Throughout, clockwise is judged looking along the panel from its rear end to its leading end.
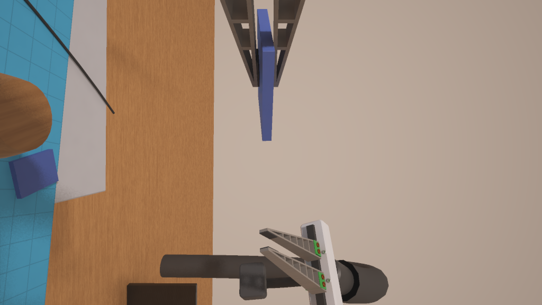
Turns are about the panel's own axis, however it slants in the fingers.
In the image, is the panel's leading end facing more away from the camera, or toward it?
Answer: Away

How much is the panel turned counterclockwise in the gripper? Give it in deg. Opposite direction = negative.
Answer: 5

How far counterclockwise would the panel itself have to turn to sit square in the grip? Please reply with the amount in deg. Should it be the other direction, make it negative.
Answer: -5
